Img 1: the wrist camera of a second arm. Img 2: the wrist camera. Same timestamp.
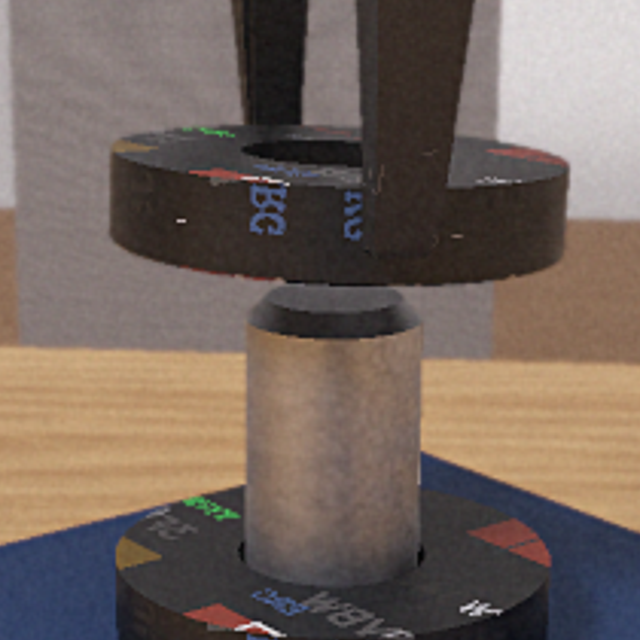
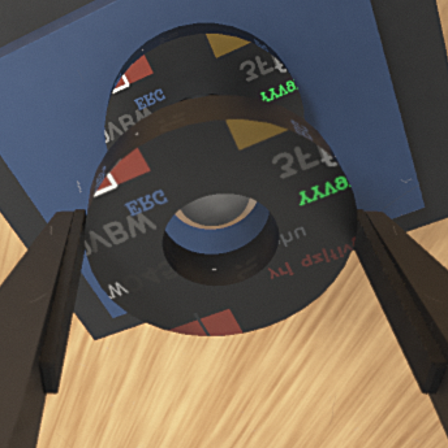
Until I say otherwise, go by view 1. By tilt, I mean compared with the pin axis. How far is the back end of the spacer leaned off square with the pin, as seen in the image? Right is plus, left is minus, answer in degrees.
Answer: 2°

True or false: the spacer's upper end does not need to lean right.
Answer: true

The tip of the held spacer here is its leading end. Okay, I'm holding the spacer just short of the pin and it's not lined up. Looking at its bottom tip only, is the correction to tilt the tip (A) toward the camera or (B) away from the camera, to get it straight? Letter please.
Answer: B

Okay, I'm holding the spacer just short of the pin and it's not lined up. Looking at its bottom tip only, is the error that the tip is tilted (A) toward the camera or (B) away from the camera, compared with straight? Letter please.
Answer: A

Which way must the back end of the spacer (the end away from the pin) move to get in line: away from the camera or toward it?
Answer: Toward it
